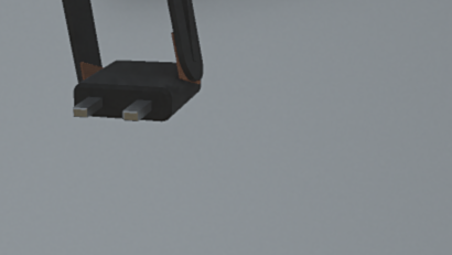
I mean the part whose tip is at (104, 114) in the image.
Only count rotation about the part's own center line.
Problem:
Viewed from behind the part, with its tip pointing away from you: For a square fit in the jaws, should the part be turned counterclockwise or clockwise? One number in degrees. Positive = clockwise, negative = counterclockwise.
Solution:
+18.8
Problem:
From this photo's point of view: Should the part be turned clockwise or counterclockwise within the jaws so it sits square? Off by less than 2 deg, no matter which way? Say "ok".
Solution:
Counterclockwise
